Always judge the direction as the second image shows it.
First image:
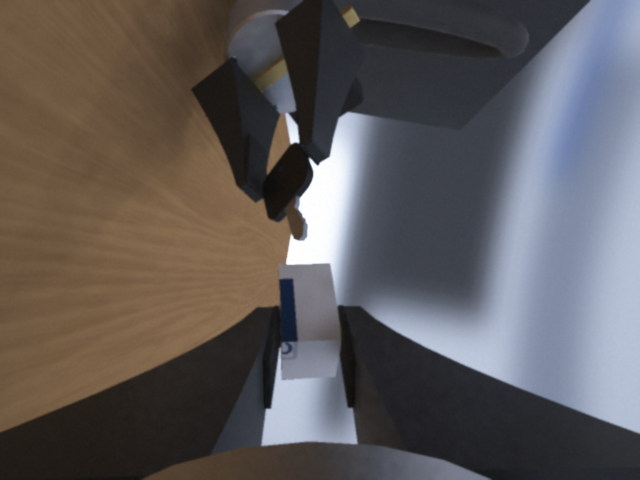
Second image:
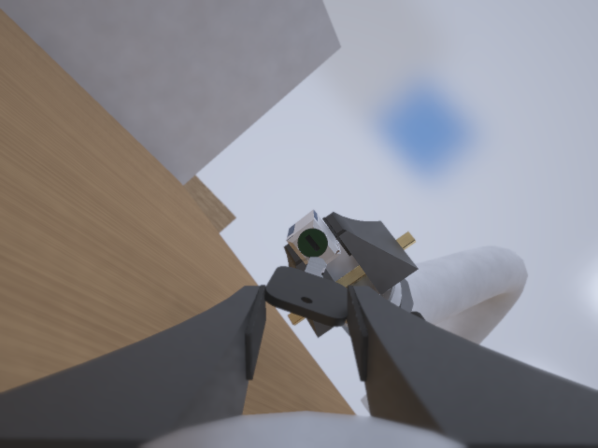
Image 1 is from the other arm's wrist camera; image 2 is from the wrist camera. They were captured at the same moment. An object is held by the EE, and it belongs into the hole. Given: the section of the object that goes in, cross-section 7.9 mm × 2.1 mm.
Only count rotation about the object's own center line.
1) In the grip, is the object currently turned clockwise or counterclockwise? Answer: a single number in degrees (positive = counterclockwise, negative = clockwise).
-17

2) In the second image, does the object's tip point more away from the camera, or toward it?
away
